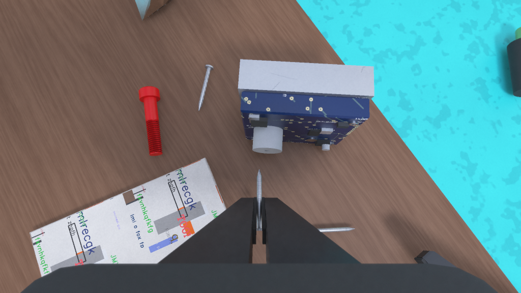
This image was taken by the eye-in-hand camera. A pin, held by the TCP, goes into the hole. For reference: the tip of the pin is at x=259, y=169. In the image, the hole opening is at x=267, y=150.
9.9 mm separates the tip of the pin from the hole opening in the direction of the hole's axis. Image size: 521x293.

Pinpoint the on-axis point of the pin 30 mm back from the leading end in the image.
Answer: x=259, y=228
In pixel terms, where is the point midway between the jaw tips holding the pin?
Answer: x=259, y=203
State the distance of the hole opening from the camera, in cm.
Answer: 15.4 cm
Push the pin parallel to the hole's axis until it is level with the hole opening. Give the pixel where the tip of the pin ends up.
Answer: x=260, y=151
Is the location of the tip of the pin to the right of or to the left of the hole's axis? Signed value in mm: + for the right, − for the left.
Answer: -4
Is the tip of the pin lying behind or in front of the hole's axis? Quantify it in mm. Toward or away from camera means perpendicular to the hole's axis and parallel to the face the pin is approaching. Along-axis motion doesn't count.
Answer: Unclear from this view: probably between 4 mm in front and 8 mm behind. A closer look or another angle would help.
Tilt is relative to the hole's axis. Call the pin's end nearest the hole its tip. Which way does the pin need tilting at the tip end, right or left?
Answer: Right
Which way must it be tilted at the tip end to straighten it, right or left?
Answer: right
